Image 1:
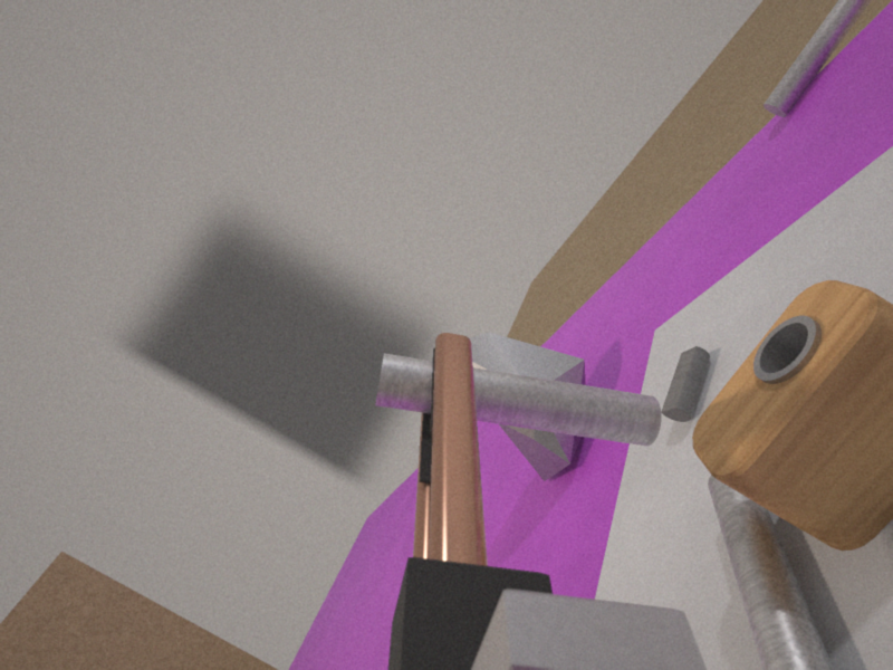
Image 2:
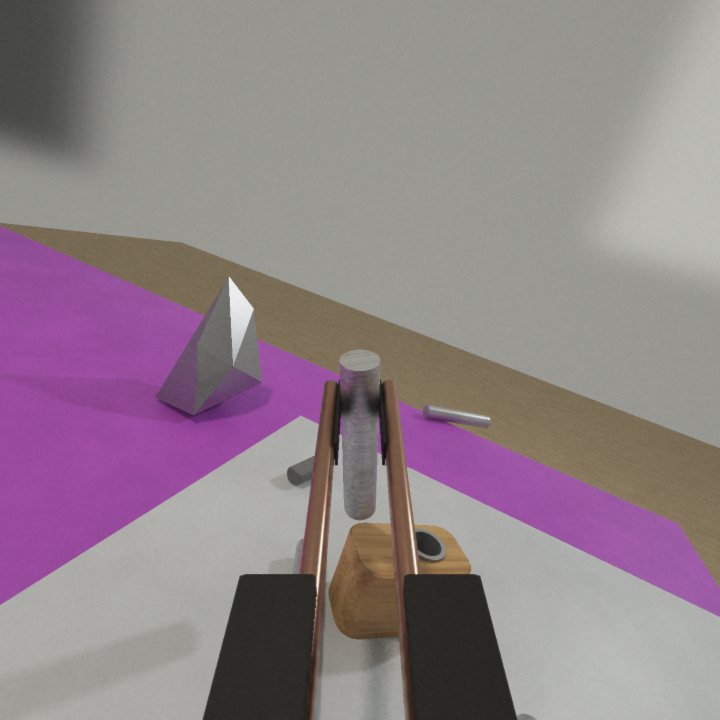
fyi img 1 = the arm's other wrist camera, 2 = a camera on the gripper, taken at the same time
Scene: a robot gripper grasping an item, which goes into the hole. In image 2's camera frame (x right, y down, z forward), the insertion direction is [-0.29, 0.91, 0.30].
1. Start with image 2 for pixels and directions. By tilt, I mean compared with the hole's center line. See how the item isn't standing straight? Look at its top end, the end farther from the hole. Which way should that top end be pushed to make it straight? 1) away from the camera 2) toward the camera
1
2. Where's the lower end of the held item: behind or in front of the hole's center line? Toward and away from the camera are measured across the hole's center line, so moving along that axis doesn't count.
in front
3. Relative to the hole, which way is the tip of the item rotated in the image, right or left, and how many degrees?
Right, 11 degrees
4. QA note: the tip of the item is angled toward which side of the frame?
Right
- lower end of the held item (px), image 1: (648,420)
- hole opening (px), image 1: (782,347)
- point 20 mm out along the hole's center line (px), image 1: (717,307)
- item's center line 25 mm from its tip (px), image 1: (563,407)
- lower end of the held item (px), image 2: (359,506)
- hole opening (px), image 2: (426,543)
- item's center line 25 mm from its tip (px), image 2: (359,466)
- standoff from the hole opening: 1.29 cm
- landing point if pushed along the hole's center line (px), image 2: (351,529)
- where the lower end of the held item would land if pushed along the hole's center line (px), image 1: (686,443)
